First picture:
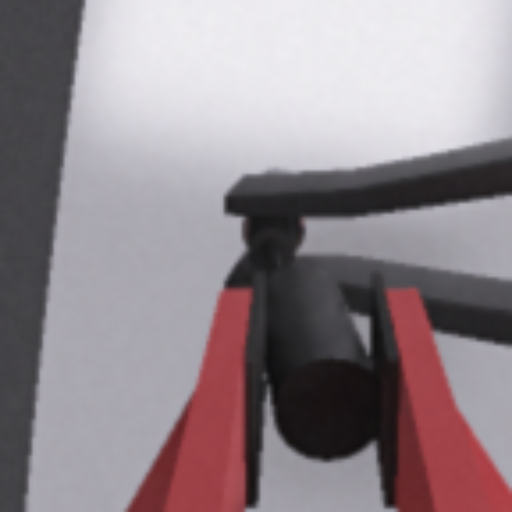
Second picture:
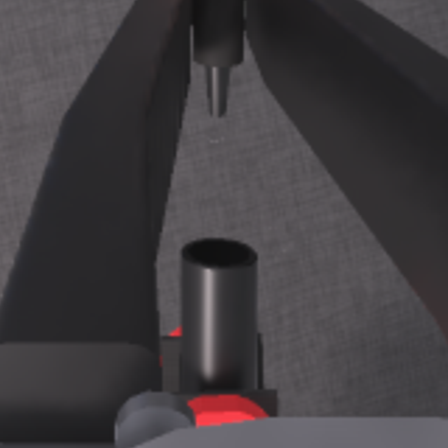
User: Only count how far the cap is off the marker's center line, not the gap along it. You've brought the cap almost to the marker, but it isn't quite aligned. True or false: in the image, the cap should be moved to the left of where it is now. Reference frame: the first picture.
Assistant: True
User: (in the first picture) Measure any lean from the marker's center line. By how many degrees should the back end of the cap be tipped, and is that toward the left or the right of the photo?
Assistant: 5°, toward the left.
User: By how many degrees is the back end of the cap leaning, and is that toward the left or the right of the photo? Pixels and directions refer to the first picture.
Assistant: 5°, toward the right.
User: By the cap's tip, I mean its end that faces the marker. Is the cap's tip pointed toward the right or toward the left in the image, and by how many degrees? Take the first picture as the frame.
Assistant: Toward the left, 5°
